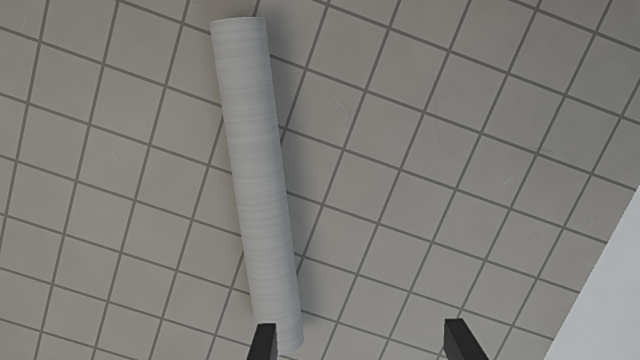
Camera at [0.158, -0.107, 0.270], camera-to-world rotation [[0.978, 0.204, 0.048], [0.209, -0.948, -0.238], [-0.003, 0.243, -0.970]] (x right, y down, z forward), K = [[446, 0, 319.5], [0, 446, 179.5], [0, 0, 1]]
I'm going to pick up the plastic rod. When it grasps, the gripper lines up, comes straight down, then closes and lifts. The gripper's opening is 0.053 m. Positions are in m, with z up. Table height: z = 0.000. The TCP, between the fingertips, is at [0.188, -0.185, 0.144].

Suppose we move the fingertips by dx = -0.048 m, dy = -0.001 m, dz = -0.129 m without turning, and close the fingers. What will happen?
It's held firmly, and lifts cleanly.
